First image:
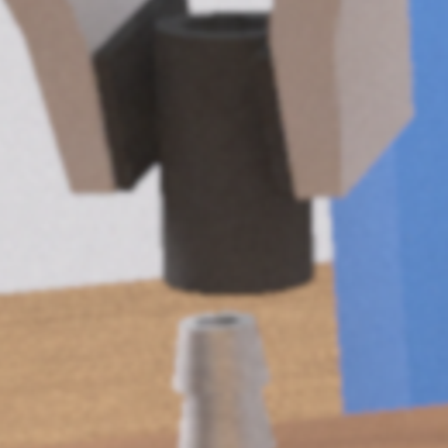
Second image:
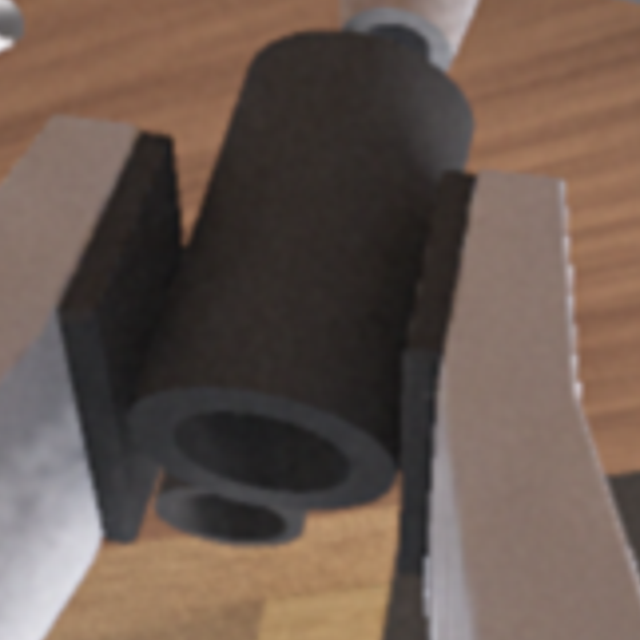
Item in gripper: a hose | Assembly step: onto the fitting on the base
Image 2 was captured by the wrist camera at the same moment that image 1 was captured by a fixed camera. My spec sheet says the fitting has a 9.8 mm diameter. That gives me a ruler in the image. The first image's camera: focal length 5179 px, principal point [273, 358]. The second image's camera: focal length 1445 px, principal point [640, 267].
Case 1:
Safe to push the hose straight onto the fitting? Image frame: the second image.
No. Swing the hose's tail end 3° right, pivoting on its leading end. Shift the hose 1 mm right and 2 mm closer to the camera. Then slide it straight on.
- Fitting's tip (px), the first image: [217, 320]
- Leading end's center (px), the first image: [238, 280]
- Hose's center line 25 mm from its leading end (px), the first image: [232, 36]
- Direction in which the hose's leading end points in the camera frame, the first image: [0.03, 0.97, 0.24]
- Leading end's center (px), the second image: [361, 105]
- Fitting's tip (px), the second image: [395, 47]
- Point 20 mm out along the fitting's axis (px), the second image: [343, 295]
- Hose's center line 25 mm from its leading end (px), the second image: [268, 434]
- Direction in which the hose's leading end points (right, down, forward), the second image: [0.11, -0.83, 0.55]
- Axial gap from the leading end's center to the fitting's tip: 4 mm
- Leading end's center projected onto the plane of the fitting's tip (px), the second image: [370, 63]
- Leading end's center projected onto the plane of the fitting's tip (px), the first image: [241, 317]
